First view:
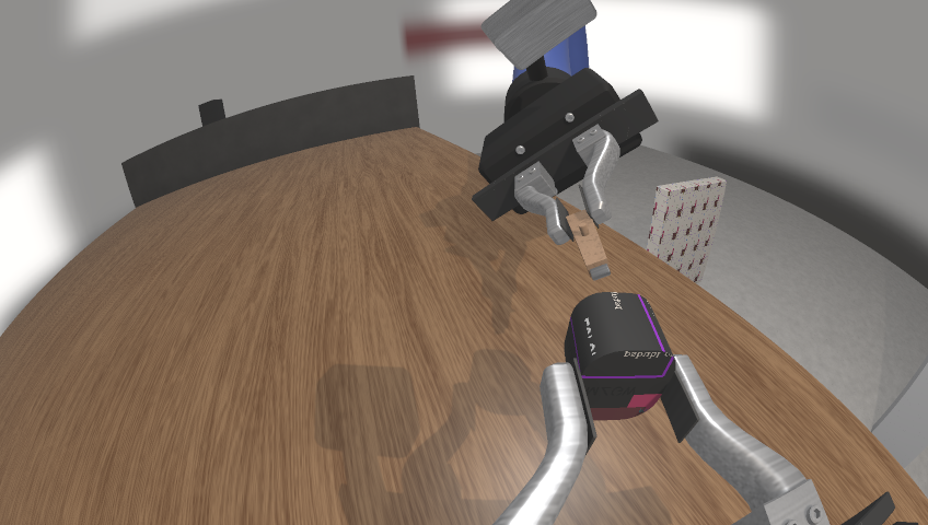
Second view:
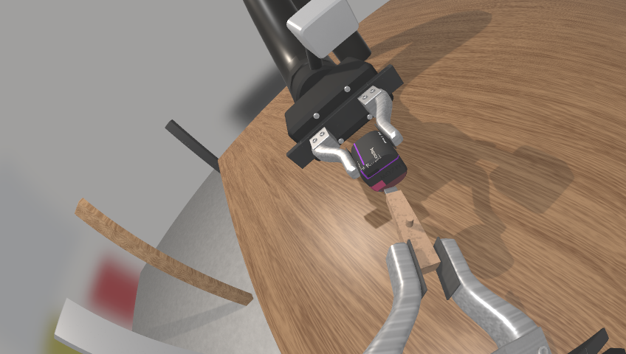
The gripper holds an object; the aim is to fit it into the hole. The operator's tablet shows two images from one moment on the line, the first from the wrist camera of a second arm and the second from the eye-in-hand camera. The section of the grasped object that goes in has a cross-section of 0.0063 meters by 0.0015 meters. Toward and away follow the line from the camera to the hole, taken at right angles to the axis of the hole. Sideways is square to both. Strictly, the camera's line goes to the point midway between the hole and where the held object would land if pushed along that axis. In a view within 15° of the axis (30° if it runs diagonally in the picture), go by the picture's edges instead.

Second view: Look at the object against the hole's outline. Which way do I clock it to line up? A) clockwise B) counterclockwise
B

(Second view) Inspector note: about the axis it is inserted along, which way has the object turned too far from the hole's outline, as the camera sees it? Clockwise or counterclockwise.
clockwise

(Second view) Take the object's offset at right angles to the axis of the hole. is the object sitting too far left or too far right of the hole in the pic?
too far right

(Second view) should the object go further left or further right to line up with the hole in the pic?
further left

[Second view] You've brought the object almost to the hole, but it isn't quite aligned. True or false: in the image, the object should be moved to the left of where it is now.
True

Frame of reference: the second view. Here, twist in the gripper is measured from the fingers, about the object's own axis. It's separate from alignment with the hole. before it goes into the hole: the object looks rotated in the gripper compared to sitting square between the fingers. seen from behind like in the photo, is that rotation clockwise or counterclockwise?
counterclockwise

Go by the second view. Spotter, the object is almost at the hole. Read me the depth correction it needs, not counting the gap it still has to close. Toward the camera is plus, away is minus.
-2 mm
